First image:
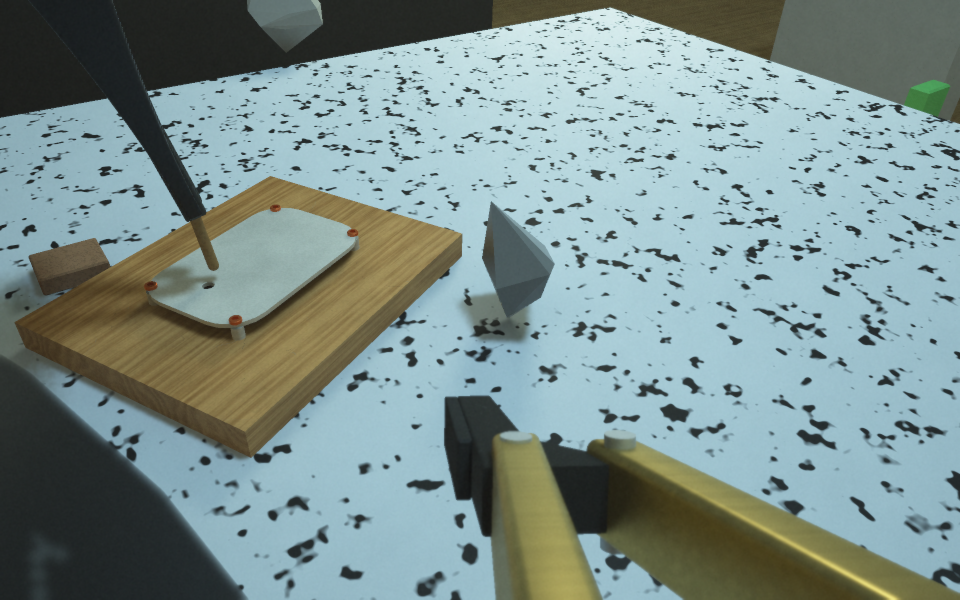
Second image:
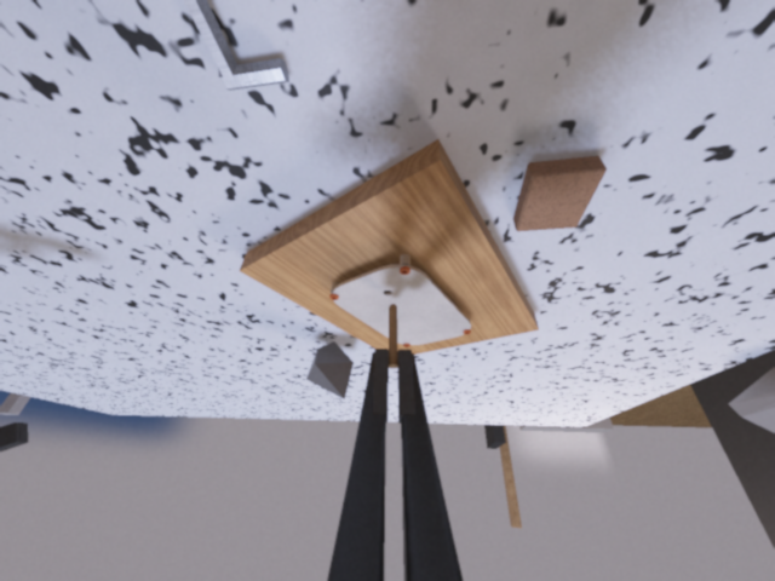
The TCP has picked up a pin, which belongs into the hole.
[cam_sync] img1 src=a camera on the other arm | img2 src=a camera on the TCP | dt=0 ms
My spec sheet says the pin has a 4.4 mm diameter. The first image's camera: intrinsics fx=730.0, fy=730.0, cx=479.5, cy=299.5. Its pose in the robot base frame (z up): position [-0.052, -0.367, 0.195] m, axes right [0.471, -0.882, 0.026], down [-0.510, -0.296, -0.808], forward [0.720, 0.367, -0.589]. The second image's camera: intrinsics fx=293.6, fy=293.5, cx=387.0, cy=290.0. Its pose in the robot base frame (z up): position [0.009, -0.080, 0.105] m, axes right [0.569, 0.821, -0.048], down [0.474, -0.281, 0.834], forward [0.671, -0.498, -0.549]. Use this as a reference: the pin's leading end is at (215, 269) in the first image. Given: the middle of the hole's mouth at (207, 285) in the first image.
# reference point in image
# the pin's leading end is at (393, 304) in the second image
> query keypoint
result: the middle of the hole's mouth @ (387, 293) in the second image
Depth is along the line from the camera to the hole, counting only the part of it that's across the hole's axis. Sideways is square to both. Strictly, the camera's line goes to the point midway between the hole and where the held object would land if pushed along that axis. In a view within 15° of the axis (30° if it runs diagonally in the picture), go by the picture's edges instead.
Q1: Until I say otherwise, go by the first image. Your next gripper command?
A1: Swing the pin's back end 7° to the right, pivoting on its tip. Shift the pin 4.0 mm to the left and 3.4 mm nearer to the camera. Then slide it straight in.
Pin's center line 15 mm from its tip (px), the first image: (203, 239)
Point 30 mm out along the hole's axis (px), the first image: (192, 221)
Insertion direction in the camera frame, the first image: [-0.03, 0.81, 0.59]
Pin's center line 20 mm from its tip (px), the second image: (393, 337)
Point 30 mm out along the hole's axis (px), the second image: (384, 346)
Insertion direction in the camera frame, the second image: [0.05, -0.83, 0.55]
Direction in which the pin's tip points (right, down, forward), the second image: [0.01, -0.77, 0.64]
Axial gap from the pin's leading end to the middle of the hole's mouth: 4.5 mm
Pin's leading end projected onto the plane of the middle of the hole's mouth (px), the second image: (393, 297)
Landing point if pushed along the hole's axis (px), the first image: (217, 278)

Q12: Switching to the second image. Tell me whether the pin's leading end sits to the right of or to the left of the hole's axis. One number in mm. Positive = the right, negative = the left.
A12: 3.2

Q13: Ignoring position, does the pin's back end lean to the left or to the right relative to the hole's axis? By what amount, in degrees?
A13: 2° right

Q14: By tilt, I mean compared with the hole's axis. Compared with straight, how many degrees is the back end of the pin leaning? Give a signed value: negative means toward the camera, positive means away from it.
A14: -7°
